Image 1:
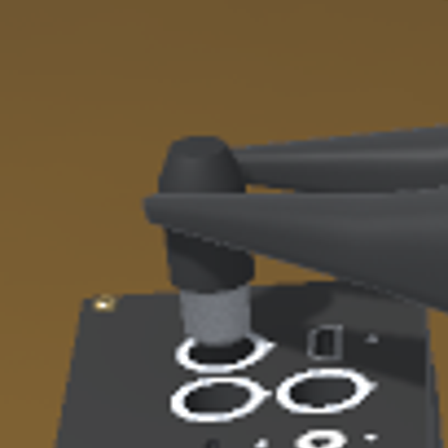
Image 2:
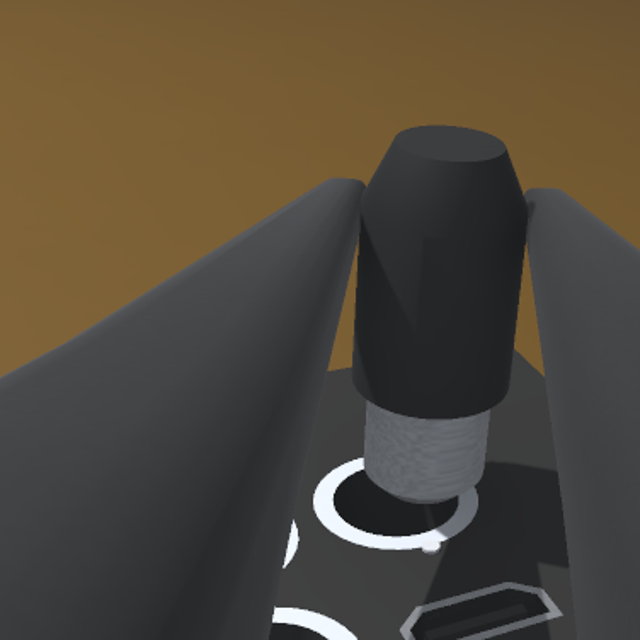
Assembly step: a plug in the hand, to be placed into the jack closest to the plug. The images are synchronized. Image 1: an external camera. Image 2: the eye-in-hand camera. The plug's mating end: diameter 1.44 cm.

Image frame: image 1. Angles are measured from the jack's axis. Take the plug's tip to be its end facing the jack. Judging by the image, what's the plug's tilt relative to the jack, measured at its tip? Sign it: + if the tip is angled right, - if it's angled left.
-2°
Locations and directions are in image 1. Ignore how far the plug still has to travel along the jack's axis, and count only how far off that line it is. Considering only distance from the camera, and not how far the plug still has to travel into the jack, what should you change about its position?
Move it closer to the camera
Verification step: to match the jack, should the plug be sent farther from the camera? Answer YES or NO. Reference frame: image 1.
NO
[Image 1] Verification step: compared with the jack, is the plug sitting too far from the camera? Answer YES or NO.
YES
